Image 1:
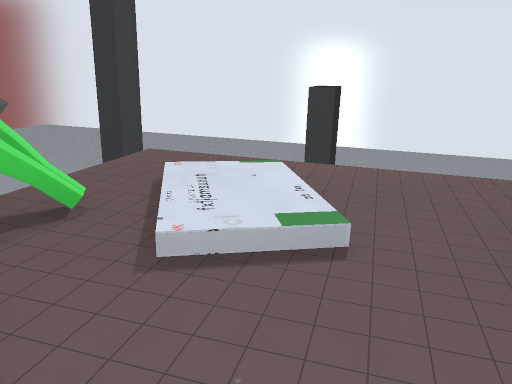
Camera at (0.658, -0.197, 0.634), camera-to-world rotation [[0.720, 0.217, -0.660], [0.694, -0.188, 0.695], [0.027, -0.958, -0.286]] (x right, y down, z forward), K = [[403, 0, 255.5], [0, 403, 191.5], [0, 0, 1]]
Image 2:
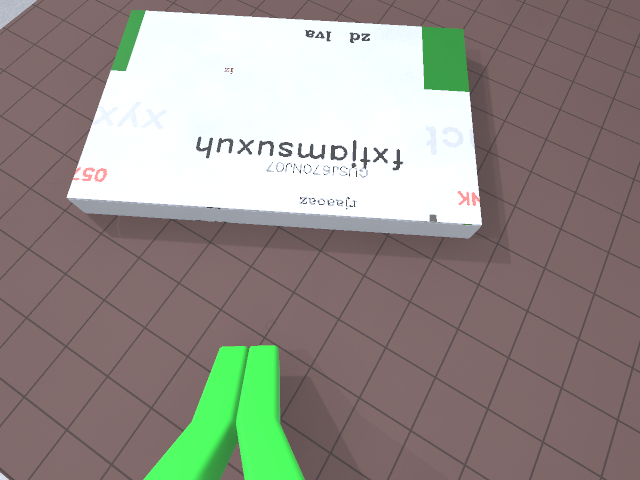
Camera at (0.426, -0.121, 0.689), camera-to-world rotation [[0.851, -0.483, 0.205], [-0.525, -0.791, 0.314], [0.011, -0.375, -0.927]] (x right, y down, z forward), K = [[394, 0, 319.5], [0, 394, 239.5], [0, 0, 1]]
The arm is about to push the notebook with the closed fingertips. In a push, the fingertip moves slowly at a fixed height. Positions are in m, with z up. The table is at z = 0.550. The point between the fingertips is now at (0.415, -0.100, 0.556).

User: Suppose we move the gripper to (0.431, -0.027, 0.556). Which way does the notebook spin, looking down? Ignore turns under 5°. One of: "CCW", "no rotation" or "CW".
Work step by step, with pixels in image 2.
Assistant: The push goes from (250, 358) to (199, 170).
In image 2, it goes mostly up.
The center of mass is at (286, 115).
The push's line passes left of the center of mass.
Pushing up, left of the center of mass, turns it clockwise.
Answer: CW

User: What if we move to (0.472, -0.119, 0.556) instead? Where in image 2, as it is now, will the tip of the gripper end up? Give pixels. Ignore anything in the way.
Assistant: (426, 317)

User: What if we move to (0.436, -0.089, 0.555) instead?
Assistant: (289, 297)

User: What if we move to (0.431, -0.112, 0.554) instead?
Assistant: (312, 364)
